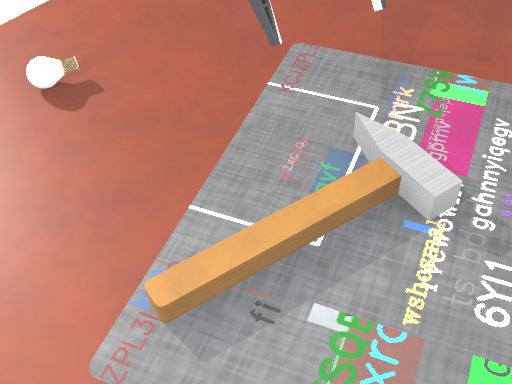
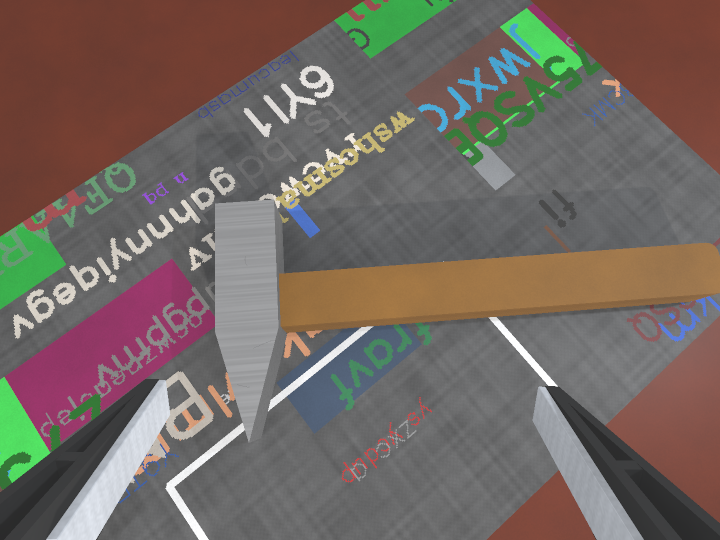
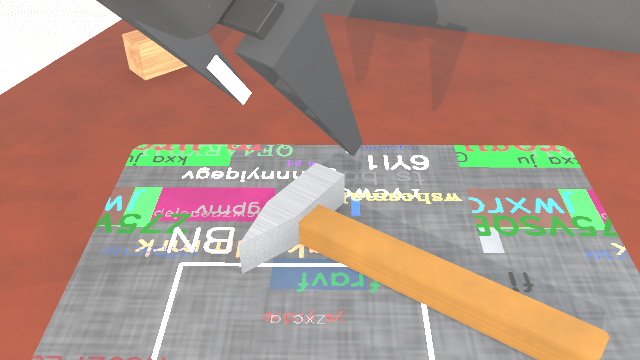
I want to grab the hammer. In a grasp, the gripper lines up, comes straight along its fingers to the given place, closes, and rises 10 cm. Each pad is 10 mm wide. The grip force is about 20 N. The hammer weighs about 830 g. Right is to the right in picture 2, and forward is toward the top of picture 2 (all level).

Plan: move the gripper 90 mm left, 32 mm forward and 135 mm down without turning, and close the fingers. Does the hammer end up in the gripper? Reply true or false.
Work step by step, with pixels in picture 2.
Open fingertips: (98, 337) and (266, 340)
Their height above the table: 16 mm
Way in: a finger hits the hammer at (261, 370).
Answer: false

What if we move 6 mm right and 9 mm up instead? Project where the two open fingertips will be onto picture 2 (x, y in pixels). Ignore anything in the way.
(182, 396) and (576, 403)

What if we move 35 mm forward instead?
(182, 258) and (521, 265)

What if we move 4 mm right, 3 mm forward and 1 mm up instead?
(185, 382) and (550, 388)

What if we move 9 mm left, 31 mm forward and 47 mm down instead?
(202, 307) and (452, 312)

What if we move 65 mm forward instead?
(193, 153) and (512, 160)

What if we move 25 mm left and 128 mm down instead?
(213, 399) and (390, 402)

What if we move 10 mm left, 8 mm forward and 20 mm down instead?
(162, 368) and (471, 373)
